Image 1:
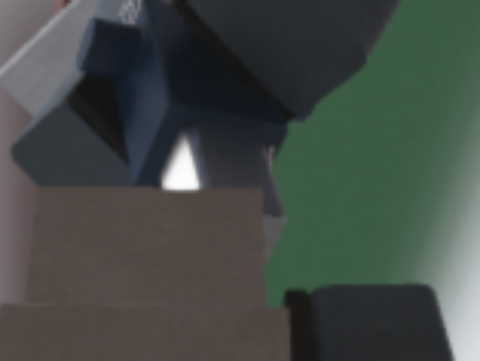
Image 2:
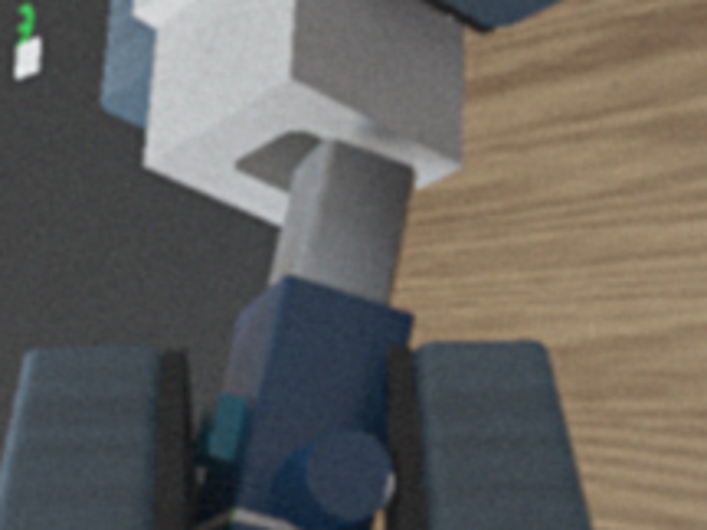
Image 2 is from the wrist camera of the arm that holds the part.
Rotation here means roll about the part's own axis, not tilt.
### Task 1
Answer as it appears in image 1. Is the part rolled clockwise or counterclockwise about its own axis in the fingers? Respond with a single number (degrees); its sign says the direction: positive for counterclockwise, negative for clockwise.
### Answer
20
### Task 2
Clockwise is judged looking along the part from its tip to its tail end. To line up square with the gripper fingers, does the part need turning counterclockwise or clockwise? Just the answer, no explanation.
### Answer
clockwise
